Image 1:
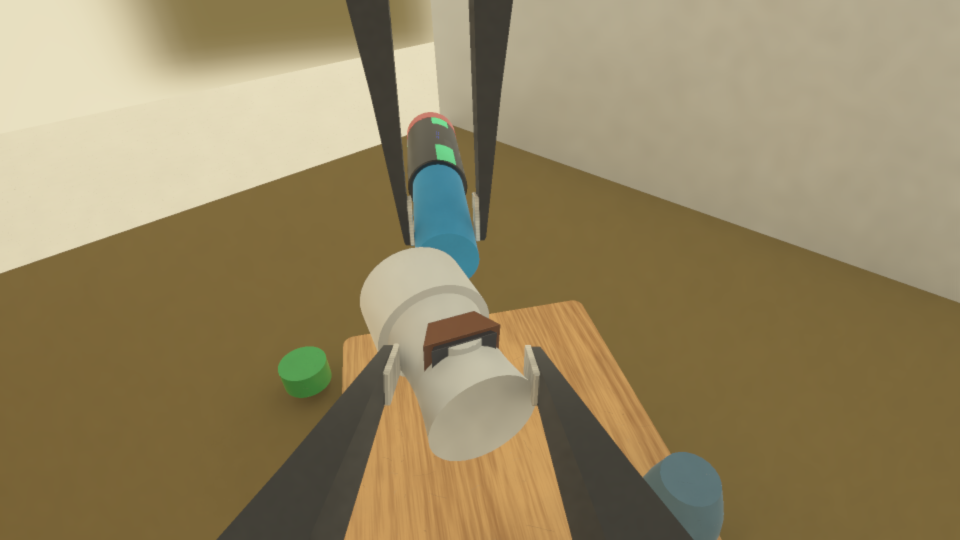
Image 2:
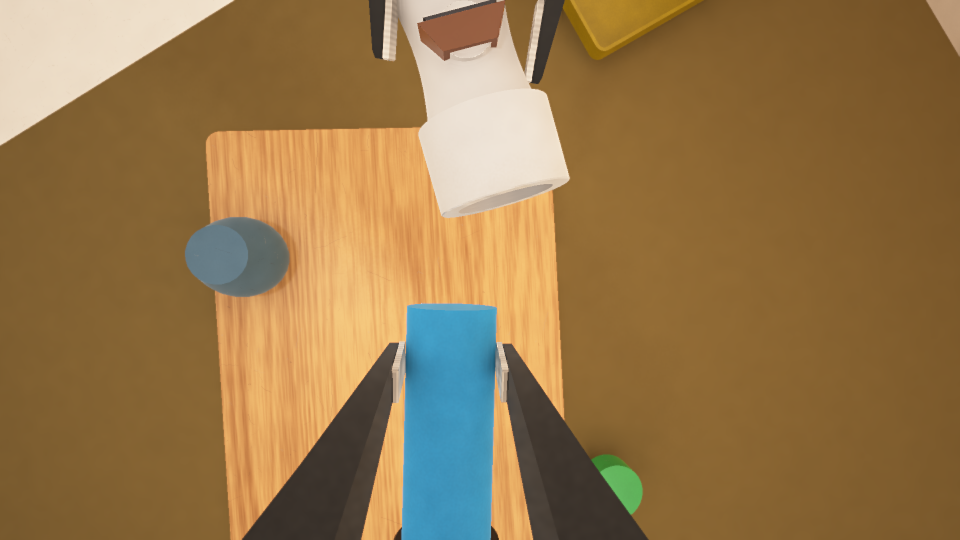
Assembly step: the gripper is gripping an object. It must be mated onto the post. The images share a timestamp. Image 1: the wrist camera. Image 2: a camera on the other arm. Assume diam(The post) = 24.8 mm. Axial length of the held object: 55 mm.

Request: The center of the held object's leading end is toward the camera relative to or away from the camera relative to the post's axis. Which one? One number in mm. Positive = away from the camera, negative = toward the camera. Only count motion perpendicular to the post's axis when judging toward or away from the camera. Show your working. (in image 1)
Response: Image 1: leading end at (413, 292), post at (447, 261)
Image 2: leading end at (505, 199), post at (452, 306)
Let g be the gap along the axis, d the offset away from image 1's camera, and s the offset to the right in image 1
s ≈ -13.1 mm
In image 1 it looks 8.8 mm out along the axis: 0.56 g + 0.82 d + 0.05 s = 8.8
In image 2 it looks 28.2 mm out along the axis: 1.0 g + 0.08 d = 28.2
Solving: g = 28.9 mm, d = -8.2 mm
Answer: -8.2
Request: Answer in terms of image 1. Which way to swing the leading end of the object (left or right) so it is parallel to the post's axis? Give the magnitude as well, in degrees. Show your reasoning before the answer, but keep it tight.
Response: Leading end at (413, 292)
50 mm back along its center line: (476, 405)
If it were straight, that would be at (416, 419)
The difference has a component of 61.1 px right
At about 4.09 px/mm, that's 61.1 / 4.09 = 14.9 mm
Its back end leans asin(14.9 / 50) = 17° that way, so its leading end points left
Answer: Right, 17 degrees
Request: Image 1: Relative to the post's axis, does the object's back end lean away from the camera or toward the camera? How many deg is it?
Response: 0 degrees
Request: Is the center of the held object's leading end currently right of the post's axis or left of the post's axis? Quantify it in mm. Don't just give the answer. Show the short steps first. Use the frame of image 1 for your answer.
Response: Leading end at (413, 292), post at (447, 261)
Gap along the axis ≈ 28.9 mm
Pushed straight on, it lands at (411, 245)
Its miss has a component of 34.5 px left
Scale that way ≈ 2.64 px/mm
Offset = 34.5 / 2.64 = 13.1 mm
Answer: Left, 13.1 mm
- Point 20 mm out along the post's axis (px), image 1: (451, 292)
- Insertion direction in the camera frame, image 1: [-0.15, -0.59, 0.79]
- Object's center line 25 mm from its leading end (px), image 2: (479, 105)
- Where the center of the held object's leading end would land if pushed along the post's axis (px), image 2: (502, 310)
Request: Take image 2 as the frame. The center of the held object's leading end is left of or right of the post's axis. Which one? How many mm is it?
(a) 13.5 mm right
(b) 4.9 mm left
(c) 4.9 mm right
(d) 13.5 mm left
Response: a
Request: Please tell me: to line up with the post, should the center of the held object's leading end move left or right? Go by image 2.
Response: Left
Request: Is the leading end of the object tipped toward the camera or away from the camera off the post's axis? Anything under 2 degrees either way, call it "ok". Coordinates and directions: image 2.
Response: ok
